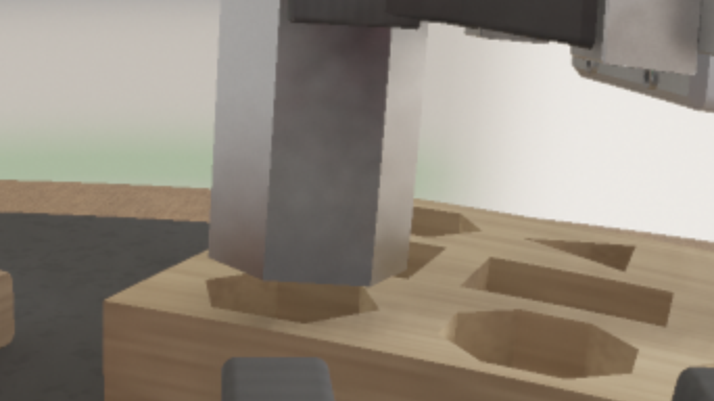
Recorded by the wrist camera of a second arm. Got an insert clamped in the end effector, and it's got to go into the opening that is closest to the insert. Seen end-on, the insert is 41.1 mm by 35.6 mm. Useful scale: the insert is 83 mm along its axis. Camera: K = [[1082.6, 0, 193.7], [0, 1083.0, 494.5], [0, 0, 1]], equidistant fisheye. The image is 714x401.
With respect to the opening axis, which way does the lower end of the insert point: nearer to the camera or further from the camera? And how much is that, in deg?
3° nearer
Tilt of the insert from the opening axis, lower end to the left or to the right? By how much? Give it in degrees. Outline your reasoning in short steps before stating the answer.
Lower end at (308, 263)
30 mm back along its center line: (318, 117)
If it were straight, that would be at (316, 118)
The difference has a component of 2.5 px to the right
At about 5.06 px/mm, that's 2.5 / 5.06 = 0.5 mm
Its upper end leans asin(0.5 / 30) = 1° that way, so its lower end points to the left
So: 1° left
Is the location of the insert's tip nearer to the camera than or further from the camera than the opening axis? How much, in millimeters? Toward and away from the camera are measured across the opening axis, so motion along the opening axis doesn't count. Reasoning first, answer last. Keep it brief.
Lower end at (308, 263), opening at (290, 294)
Gap along the axis ≈ 10.7 mm
Pushed straight in, it lands at (305, 312)
Its miss has a component of 17.6 px nearer to the camera
Scale that way ≈ 1.36 px/mm
Offset = 17.6 / 1.36 = 12.9 mm
So: 12.9 mm nearer
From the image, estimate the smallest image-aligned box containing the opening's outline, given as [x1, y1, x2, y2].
[205, 270, 377, 322]
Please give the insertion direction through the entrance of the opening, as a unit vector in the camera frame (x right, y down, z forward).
[-0.02, 0.89, 0.46]
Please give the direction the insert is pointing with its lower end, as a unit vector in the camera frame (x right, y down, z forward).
[-0.04, 0.91, 0.42]
